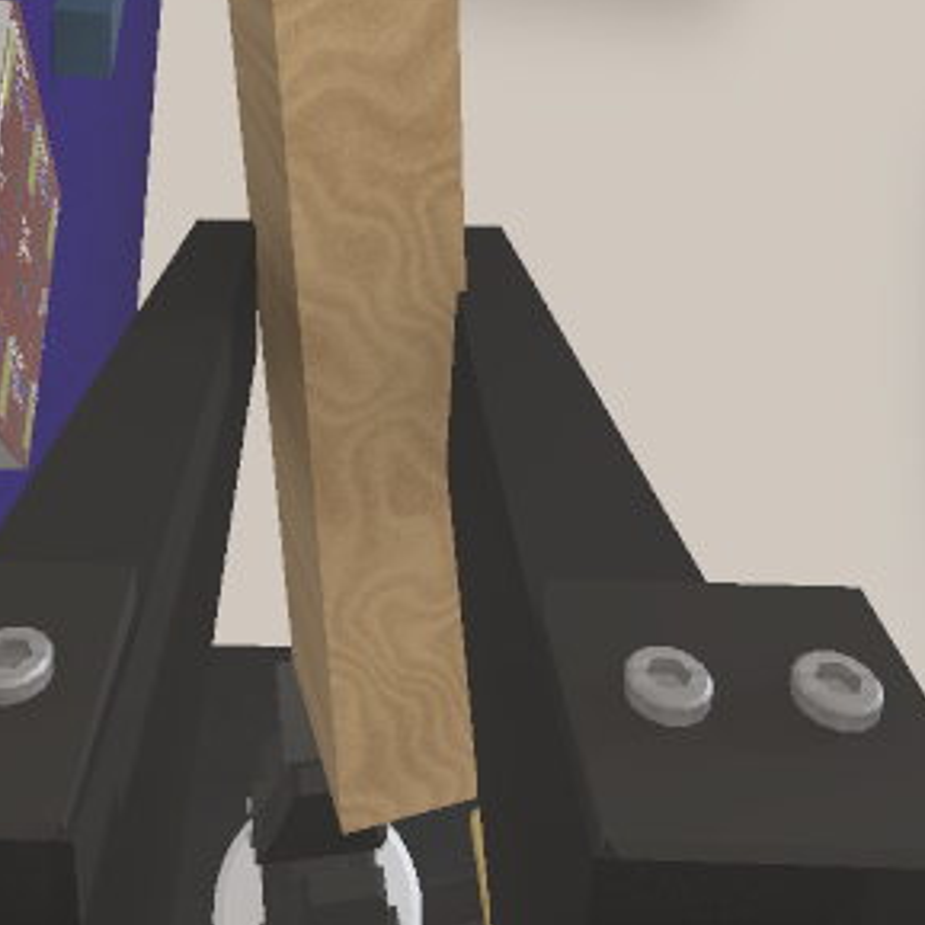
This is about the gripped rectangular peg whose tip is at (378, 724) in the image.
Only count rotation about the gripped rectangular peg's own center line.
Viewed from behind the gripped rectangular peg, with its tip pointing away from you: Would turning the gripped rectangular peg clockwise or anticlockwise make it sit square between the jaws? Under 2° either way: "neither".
Clockwise
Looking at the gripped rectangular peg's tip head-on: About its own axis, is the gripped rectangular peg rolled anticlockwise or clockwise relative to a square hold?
Clockwise
